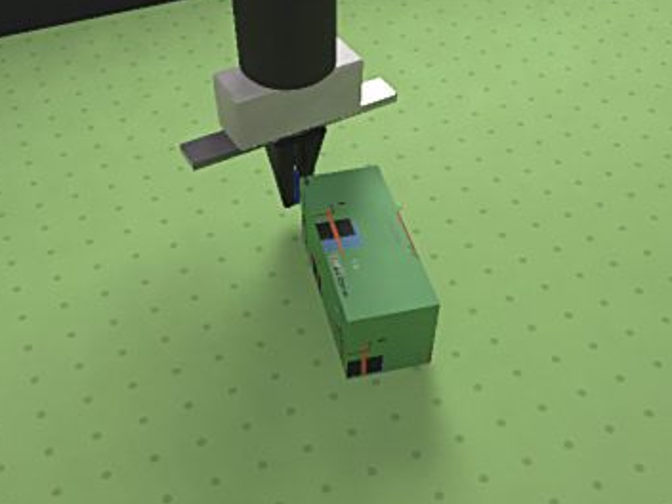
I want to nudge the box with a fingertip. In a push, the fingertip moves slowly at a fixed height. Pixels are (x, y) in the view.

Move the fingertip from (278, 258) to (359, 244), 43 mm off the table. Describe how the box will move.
It slides along with almost no turn.
